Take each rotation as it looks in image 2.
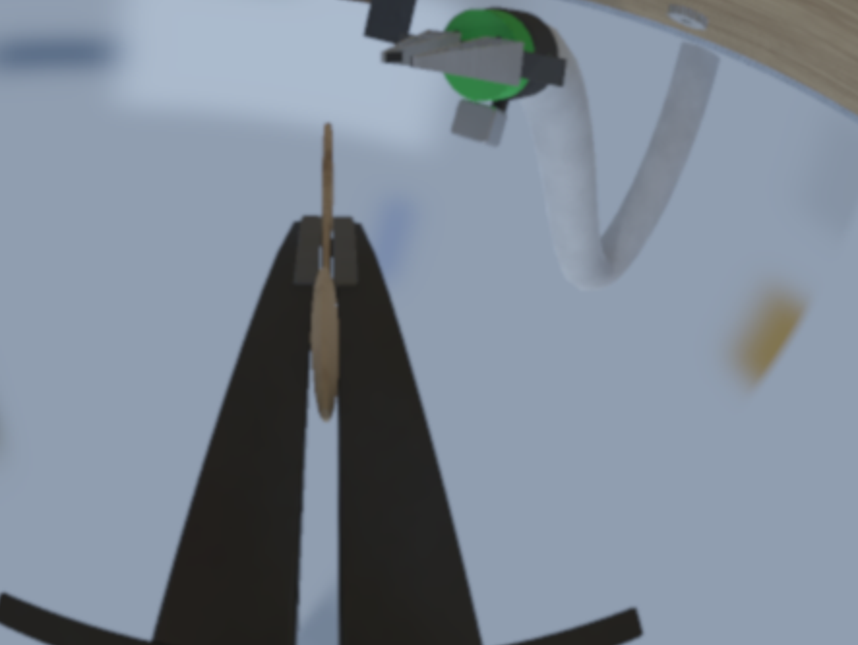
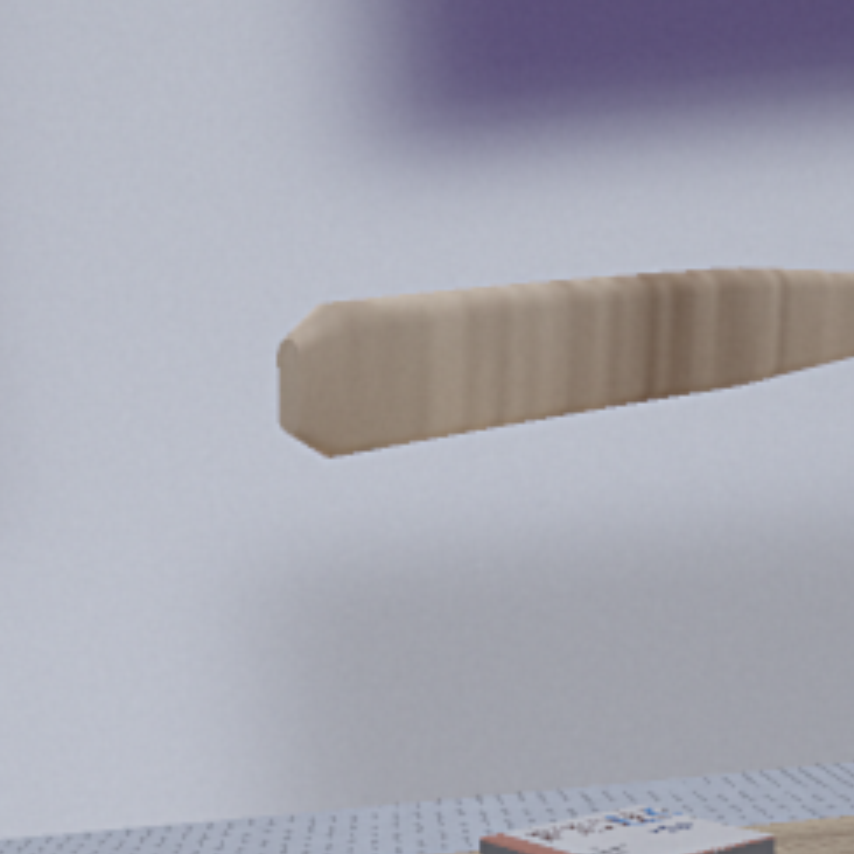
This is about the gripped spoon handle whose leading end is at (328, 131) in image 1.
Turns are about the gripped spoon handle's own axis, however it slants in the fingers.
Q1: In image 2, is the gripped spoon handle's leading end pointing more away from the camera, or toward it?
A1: Toward
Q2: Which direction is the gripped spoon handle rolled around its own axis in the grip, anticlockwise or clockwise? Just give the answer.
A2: Clockwise
